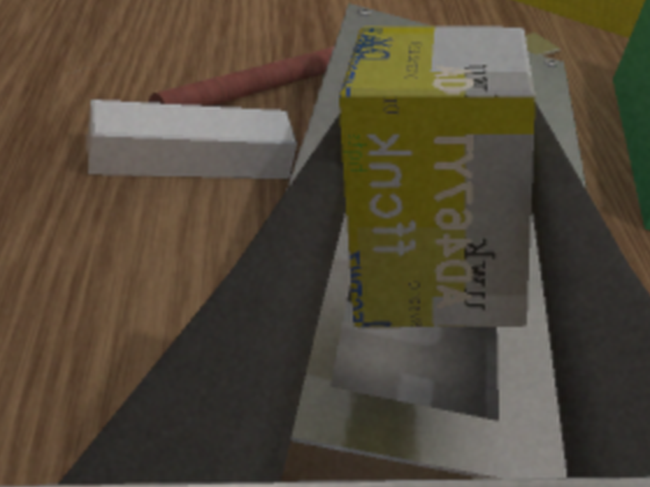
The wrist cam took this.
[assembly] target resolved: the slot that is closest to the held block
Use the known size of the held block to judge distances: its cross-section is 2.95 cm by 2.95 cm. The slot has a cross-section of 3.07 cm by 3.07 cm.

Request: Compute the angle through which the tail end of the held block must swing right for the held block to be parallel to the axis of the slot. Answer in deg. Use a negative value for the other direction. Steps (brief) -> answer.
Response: Tip at x=442, y=279
30 mm back along its center line: x=440, y=134
If it were straight, that would be at x=489, y=147
The difference has a component of 50.5 px left
At about 5.86 px/mm, that's 50.5 / 5.86 = 8.6 mm
Its tail end leans asin(8.6 / 30) = 17° that way, so its tip points right
=> 17
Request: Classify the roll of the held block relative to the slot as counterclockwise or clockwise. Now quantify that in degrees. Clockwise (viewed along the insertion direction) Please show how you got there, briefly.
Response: Across its tip, its midline runs from x=367, y=280 to x=517, y=279
Matched to the slot, that would run from x=367, y=280 to x=517, y=279
So it's rolled about 0°
=> 0°
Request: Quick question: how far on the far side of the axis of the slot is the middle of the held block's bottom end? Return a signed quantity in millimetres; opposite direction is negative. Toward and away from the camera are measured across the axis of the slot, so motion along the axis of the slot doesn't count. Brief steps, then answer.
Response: Tip at x=442, y=279, slot at x=421, y=342
Gap along the axis ≈ 14.6 mm
Pushed straight in, it lands at x=422, y=336
Its miss has a component of 6.4 px farther from the camera
Scale that way ≈ 3.62 px/mm
Offset = 6.4 / 3.62 = 1.8 mm
=> 1.8
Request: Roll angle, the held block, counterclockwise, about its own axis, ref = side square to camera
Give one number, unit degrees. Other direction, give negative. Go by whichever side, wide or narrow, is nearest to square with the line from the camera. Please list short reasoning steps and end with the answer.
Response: Across its tip, its midline runs from x=367, y=280 to x=517, y=279
Square to the camera, that would run from x=367, y=281 to x=517, y=278
So it's rolled about 2° clockwise
=> -2
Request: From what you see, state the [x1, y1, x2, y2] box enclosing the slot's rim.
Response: [330, 273, 499, 421]
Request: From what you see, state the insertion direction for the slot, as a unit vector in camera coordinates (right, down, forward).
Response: [-0.29, 0.83, 0.47]
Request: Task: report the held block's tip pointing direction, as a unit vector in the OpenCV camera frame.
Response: [-0.01, 0.90, 0.43]
